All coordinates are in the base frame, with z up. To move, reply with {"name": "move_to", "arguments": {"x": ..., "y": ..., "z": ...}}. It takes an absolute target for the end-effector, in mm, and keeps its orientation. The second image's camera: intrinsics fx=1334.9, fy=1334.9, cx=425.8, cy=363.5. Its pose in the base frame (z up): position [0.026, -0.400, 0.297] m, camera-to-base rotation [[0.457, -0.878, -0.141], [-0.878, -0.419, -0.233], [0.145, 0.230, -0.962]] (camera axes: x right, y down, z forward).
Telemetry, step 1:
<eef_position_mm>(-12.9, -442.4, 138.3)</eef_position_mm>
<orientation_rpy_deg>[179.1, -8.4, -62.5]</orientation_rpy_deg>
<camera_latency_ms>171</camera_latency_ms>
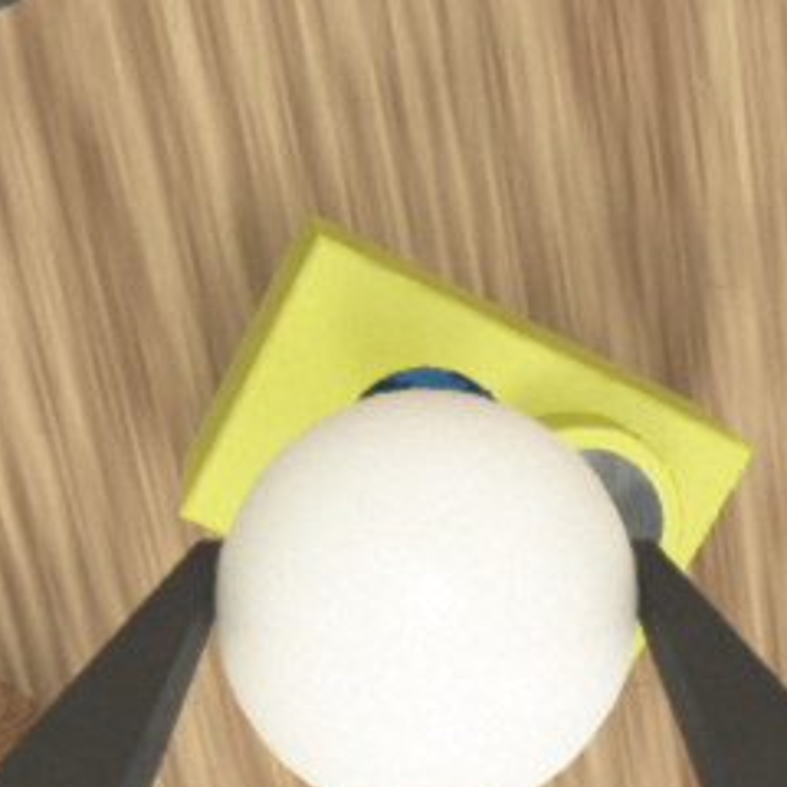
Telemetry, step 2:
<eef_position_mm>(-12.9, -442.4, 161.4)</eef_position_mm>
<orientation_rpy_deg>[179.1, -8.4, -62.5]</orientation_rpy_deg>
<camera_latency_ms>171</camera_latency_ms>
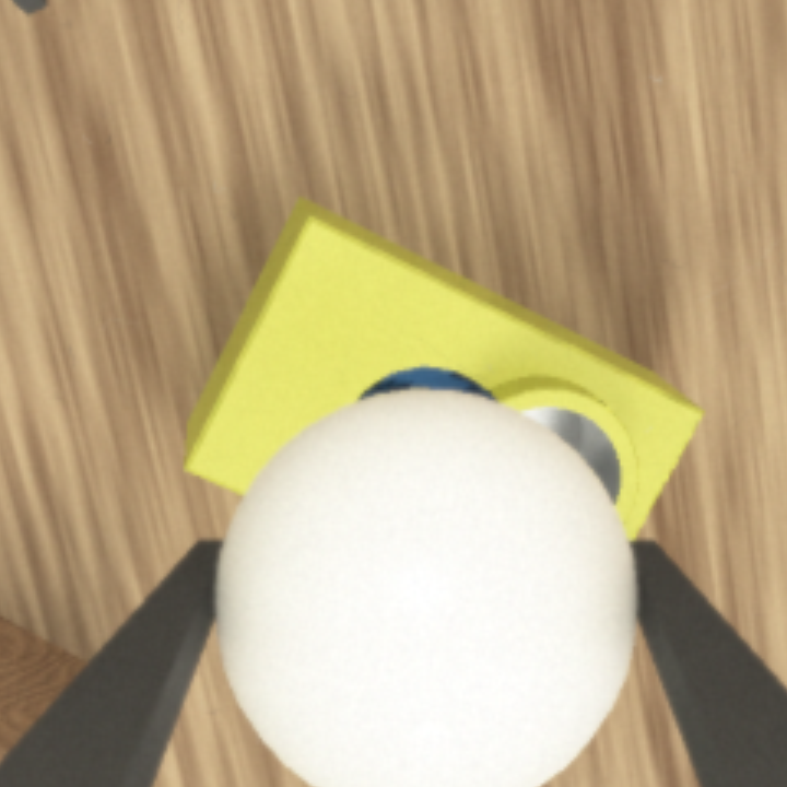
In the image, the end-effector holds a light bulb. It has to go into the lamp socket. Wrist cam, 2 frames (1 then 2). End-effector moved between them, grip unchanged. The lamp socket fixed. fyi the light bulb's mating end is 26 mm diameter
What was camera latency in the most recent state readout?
171 ms

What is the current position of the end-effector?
(-12.9, -442.4, 161.4)

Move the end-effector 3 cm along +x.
{"name": "move_to", "arguments": {"x": 17.1, "y": -442.4, "z": 161.4}}

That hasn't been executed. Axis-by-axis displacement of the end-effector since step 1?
(0.0, 0.0, 23.1)
